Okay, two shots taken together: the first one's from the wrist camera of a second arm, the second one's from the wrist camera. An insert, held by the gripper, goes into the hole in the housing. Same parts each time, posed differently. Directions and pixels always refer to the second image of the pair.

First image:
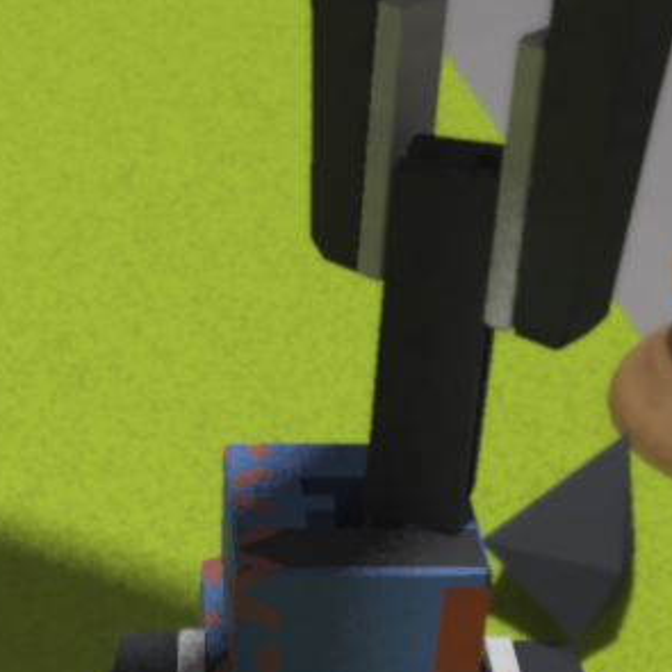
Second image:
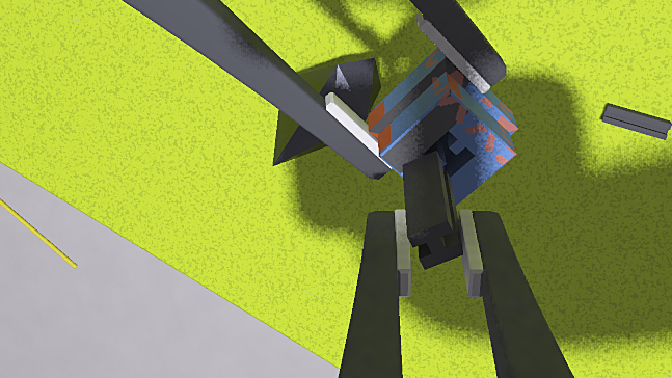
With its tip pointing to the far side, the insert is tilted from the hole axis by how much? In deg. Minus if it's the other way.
0.0

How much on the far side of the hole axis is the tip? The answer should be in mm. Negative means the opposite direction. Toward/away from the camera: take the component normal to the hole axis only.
2.7

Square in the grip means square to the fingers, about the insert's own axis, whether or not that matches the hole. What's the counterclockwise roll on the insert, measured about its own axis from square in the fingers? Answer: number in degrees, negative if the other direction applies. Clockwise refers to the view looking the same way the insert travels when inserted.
25.4

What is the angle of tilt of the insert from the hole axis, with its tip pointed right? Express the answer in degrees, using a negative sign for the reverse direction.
0.0

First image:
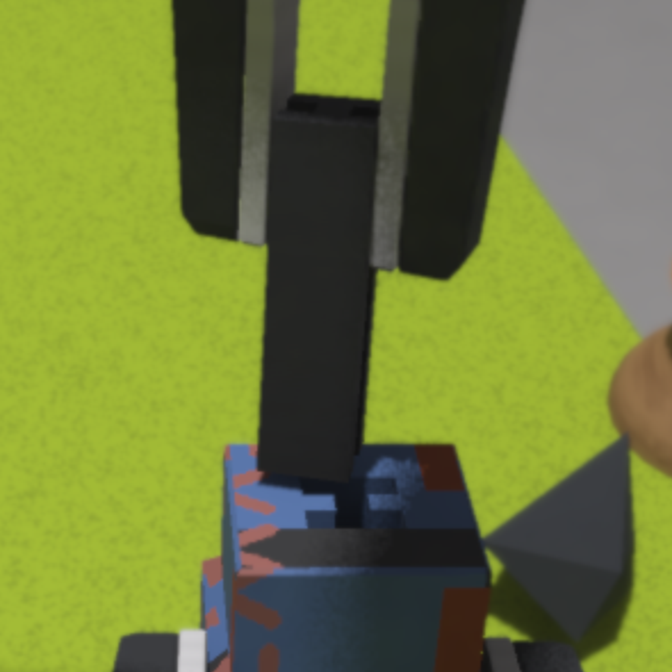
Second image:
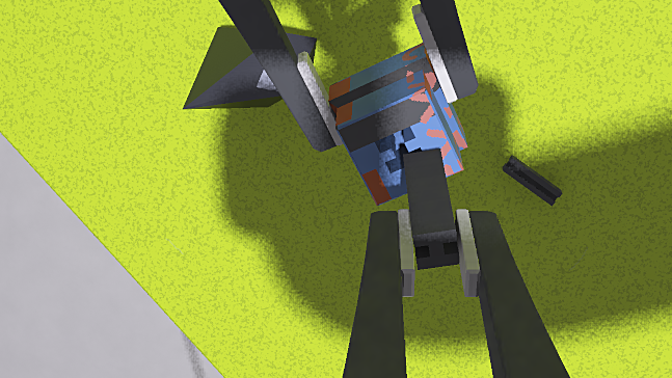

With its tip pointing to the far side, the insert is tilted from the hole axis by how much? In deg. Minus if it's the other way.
-4.4

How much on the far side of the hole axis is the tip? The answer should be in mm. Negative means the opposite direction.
3.7

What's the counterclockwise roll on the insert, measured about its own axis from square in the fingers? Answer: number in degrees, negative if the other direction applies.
9.2

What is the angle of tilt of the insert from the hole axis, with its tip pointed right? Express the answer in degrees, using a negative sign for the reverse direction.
-1.0
